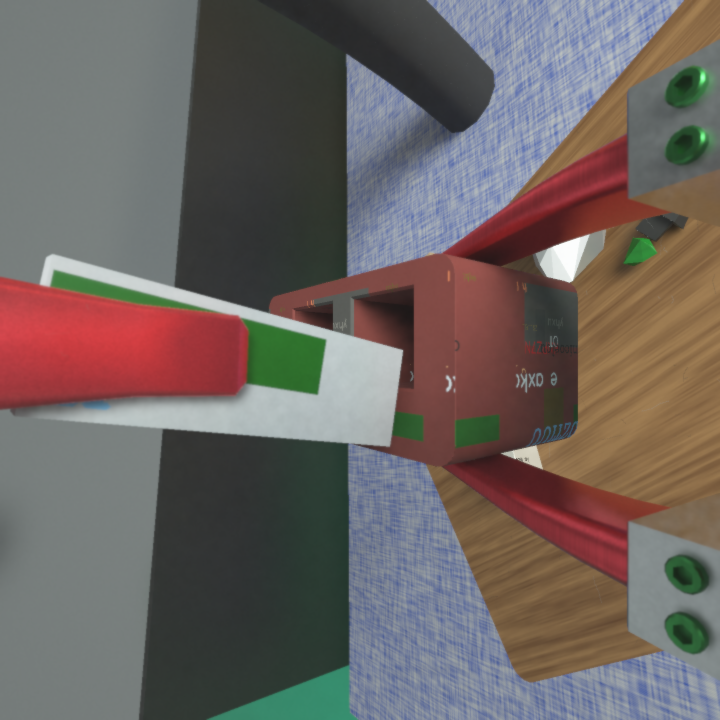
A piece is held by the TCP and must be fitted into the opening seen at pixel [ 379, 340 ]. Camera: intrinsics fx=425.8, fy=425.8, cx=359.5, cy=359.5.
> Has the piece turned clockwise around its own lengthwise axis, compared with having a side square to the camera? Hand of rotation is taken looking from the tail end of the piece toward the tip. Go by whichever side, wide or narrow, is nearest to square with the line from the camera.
no
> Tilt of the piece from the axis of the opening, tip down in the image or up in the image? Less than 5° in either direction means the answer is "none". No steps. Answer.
down
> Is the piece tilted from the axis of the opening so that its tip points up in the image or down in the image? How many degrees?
down, 10.5°
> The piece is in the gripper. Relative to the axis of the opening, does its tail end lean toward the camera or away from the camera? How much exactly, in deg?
toward, 0.9°
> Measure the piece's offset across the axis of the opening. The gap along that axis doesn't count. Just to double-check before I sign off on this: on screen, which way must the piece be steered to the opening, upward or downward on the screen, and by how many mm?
Upward, 14 mm
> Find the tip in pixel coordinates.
[367, 394]
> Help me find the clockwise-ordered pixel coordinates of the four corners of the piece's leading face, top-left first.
[349, 354], [402, 353], [390, 443], [337, 431]
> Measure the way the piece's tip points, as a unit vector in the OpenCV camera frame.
[0.78, 0.18, 0.60]
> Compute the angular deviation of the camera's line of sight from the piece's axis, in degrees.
50.8°
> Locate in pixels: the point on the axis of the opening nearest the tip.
[368, 339]
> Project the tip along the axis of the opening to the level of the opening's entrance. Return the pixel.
[378, 394]
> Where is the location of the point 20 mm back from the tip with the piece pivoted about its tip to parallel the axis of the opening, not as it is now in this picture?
[300, 399]
